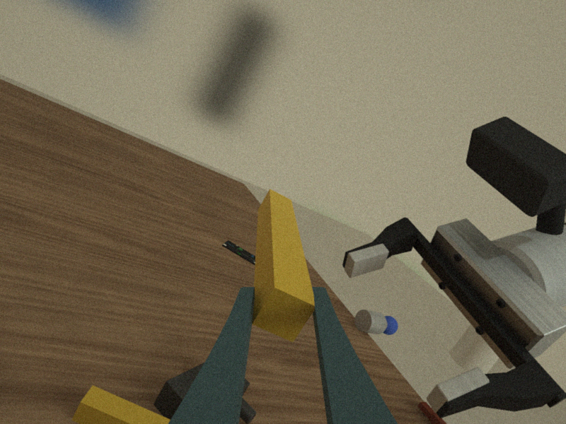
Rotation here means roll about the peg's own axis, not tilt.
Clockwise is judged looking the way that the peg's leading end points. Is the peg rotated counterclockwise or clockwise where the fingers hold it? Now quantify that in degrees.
Clockwise, 29°
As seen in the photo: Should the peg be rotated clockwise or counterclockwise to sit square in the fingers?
Counterclockwise
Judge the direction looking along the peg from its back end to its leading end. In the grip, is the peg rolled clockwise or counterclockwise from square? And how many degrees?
Clockwise, 29°
